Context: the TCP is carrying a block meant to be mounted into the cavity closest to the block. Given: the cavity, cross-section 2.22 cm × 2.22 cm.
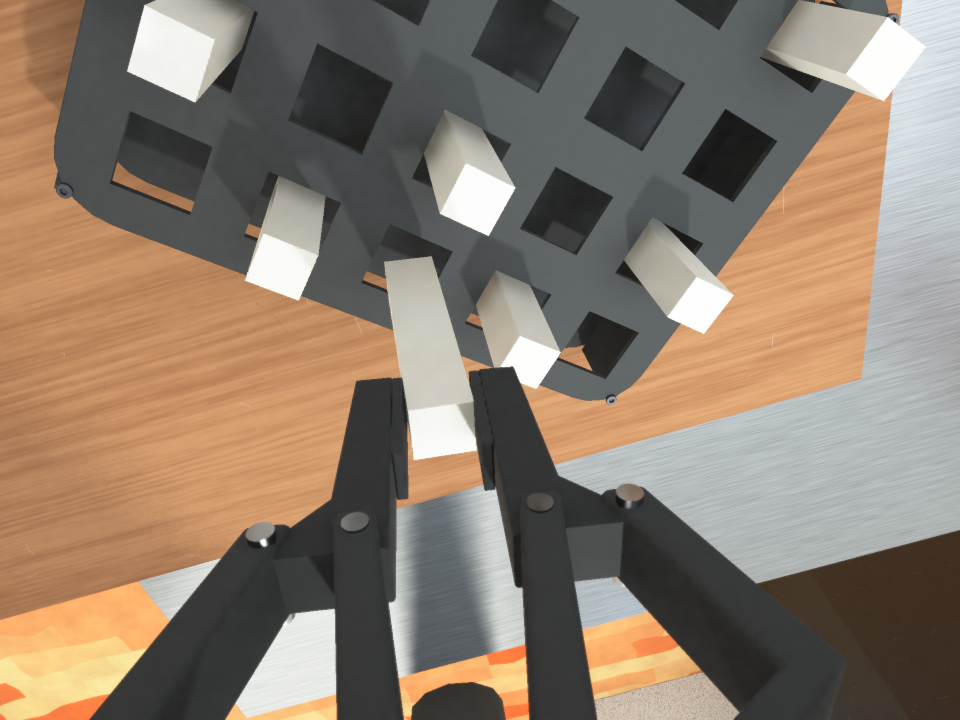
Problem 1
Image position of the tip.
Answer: (410, 280)

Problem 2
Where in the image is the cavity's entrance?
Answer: (407, 267)

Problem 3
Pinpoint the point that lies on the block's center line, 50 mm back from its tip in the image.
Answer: (430, 372)

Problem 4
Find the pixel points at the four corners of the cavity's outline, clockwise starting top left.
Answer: (389, 224), (453, 251), (423, 307), (361, 282)

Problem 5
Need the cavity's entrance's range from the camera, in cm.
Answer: 22.3 cm

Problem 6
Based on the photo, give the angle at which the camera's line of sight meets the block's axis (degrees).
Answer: 28°

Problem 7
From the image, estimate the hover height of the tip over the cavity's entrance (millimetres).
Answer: 10.8 mm

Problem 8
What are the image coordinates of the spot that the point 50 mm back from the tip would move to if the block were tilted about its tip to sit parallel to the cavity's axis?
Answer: (422, 369)

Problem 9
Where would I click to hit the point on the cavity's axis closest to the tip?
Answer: (409, 282)

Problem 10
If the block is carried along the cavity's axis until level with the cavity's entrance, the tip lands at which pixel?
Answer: (408, 265)

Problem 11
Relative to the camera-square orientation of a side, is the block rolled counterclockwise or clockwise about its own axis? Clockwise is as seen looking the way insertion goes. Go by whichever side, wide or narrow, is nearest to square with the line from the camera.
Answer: Clockwise

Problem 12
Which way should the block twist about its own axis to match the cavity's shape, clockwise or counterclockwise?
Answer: Clockwise

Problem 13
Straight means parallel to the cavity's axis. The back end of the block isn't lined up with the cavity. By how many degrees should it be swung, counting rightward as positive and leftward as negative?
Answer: -2°

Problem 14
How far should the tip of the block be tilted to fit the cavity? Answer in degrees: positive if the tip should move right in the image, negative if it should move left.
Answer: +2°

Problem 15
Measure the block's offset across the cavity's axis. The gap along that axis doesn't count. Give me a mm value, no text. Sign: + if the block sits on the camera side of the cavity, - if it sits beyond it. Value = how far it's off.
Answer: 0.7

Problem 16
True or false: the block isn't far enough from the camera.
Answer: True

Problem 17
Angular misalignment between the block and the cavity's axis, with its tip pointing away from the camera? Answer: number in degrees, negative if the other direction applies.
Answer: -1
